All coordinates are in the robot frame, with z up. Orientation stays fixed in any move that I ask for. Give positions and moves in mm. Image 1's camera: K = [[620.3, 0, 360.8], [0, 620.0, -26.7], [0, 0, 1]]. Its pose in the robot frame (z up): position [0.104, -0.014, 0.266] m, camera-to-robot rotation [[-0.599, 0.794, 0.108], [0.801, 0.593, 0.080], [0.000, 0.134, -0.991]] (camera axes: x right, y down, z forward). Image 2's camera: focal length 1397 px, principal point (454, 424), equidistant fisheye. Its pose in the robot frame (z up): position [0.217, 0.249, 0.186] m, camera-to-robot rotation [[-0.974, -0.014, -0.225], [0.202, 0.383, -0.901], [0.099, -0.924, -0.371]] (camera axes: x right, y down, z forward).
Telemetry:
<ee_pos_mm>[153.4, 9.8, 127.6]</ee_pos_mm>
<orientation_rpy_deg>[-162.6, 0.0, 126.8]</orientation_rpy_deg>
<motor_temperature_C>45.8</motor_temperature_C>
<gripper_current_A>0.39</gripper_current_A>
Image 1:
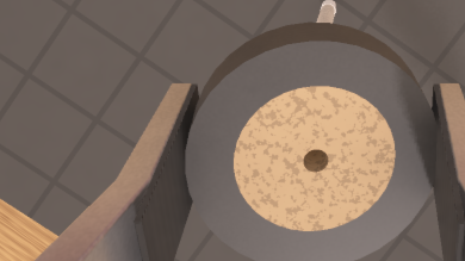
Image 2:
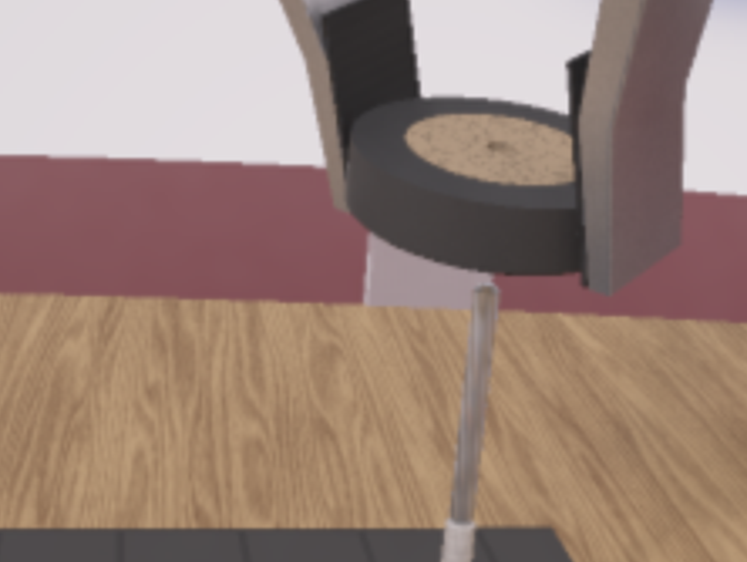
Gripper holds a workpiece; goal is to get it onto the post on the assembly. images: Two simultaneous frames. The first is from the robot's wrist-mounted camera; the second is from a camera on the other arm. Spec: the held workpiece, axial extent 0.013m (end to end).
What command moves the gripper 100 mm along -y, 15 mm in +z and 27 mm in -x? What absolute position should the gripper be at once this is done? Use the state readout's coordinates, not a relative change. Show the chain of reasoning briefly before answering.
Now at [153.4, 9.8, 127.6]
Move by [-27.0, -100.0, 15.0]
x: 153.4 - 27.0 = 126.4
y: 9.8 - 100.0 = -90.2
z: 127.6 + 15.0 = 142.6
So: [126.4, -90.2, 142.6]
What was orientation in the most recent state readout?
[-162.6, 0.0, 126.8]
